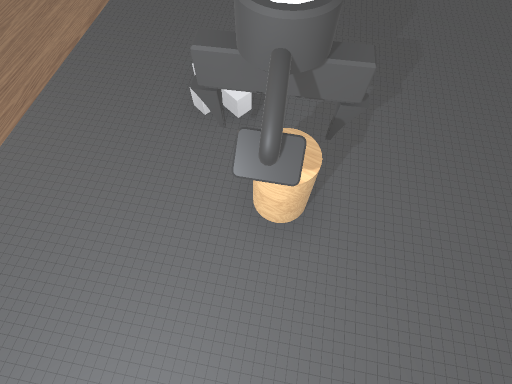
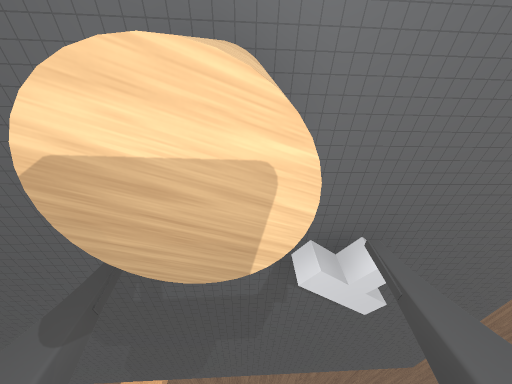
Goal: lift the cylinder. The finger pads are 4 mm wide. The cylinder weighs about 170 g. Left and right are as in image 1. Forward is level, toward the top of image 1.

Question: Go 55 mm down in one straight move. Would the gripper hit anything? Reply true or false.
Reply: true
